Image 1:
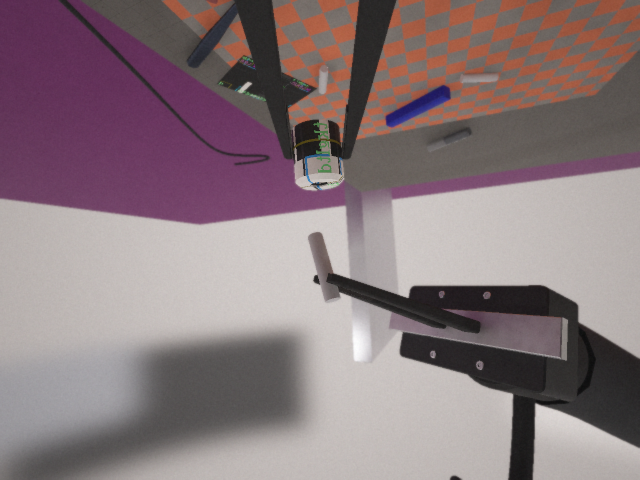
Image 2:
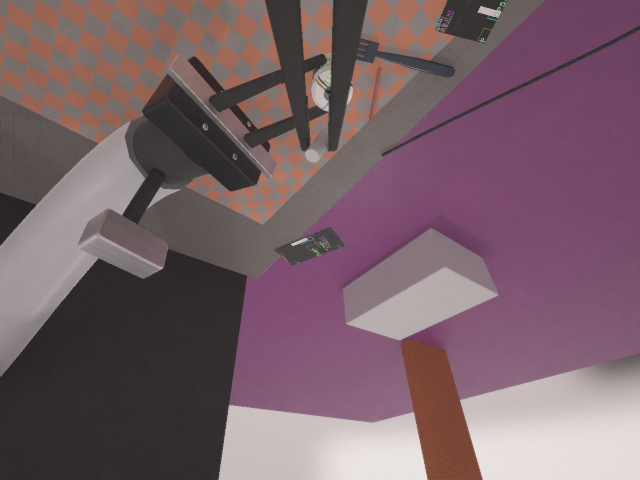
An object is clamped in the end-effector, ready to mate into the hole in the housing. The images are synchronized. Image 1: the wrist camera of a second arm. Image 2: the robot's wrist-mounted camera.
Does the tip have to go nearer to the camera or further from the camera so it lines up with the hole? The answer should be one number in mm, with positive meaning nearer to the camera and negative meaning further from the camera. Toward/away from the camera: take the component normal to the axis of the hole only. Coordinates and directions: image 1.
-2.4
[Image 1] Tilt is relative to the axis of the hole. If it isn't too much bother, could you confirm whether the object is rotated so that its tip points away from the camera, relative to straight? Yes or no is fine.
Yes
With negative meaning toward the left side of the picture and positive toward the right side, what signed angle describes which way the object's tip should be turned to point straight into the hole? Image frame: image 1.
+10°
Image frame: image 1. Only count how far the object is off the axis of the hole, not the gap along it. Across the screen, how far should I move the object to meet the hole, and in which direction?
5.2 mm to the right
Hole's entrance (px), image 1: [319, 184]
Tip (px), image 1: [314, 235]
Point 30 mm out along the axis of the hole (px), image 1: [324, 238]
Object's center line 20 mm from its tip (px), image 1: [324, 269]
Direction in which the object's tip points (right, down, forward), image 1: [-0.25, -0.89, 0.38]
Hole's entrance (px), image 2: [331, 94]
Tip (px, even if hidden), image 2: [333, 124]
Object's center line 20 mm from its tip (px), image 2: [322, 140]
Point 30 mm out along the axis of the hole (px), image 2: [332, 116]
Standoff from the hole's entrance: 28.1 mm
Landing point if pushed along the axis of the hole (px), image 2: [332, 102]
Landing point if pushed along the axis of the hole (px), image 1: [310, 184]
